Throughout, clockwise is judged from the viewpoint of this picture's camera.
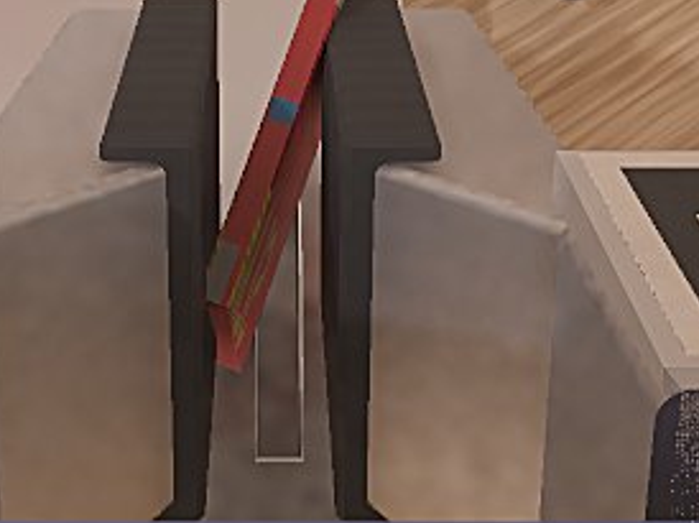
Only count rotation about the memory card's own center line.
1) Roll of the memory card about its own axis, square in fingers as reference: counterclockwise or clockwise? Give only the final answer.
clockwise

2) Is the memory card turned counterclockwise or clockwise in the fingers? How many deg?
clockwise, 20°
